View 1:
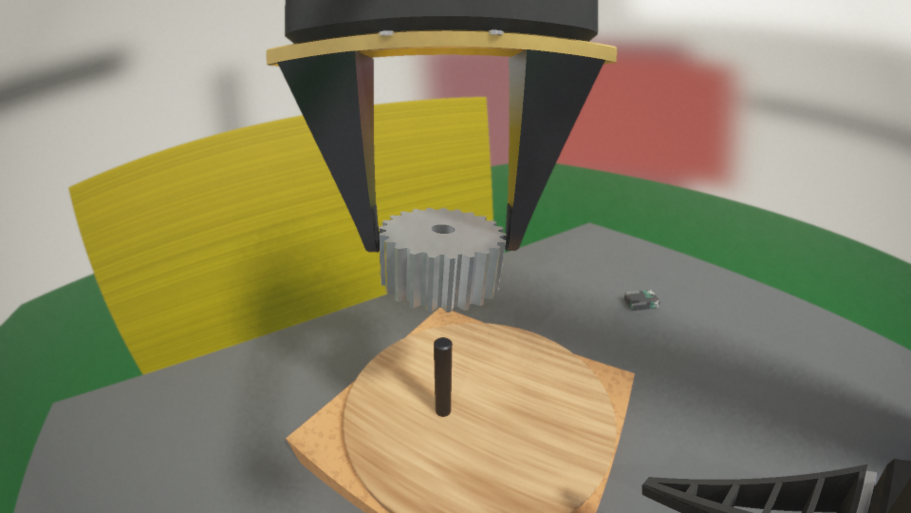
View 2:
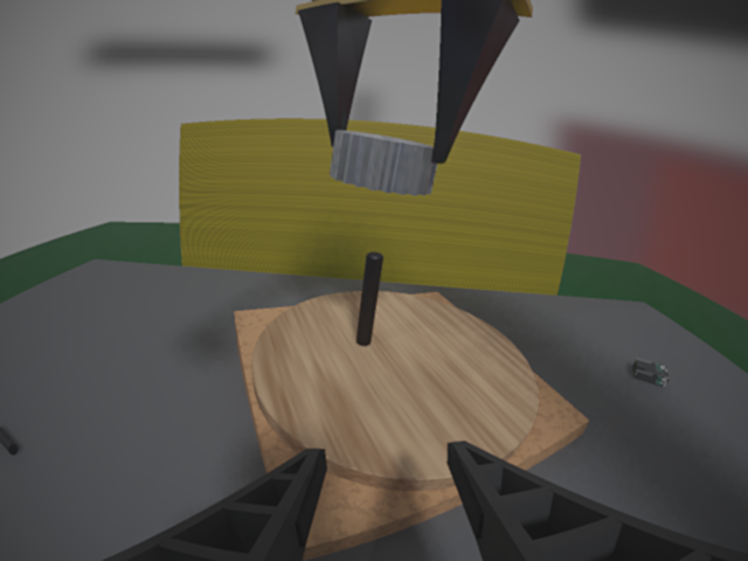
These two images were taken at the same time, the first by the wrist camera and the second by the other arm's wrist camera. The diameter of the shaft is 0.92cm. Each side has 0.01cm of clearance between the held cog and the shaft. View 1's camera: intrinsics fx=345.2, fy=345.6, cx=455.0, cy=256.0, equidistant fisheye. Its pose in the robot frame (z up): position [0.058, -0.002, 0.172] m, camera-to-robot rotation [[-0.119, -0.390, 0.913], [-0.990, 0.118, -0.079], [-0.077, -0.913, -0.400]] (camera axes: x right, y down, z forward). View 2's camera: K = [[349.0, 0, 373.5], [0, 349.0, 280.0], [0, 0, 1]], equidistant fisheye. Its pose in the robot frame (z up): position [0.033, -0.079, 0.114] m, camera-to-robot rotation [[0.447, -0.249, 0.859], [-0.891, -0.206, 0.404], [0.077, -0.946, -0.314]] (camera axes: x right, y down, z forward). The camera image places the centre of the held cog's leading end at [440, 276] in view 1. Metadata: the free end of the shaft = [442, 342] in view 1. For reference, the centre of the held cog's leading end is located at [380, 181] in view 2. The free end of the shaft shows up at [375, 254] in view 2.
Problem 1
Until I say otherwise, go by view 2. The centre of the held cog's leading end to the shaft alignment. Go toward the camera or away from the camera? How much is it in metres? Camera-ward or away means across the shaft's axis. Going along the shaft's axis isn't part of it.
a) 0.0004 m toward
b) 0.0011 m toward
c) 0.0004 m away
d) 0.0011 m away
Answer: d

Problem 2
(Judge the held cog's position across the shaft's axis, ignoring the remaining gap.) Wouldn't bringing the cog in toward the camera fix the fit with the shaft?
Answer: No

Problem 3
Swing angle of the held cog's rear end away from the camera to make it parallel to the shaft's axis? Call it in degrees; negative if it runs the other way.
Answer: 1

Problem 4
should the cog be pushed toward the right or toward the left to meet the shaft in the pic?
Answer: toward the right

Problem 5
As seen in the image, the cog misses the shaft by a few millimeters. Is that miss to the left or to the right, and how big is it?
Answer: To the left, 2.0 mm

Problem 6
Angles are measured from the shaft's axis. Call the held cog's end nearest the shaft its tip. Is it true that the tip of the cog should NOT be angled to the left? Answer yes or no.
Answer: yes

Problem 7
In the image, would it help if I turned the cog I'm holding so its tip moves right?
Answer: Yes
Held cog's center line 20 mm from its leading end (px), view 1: [442, 232]
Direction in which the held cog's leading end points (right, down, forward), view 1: [-0.07, 0.89, 0.45]
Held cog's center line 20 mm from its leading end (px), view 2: [388, 141]
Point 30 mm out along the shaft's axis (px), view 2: [382, 197]
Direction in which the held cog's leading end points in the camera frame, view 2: [-0.17, 0.89, 0.43]
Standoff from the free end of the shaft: 0.0379 m
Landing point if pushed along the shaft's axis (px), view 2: [371, 254]
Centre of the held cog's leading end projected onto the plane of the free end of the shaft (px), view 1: [440, 344]
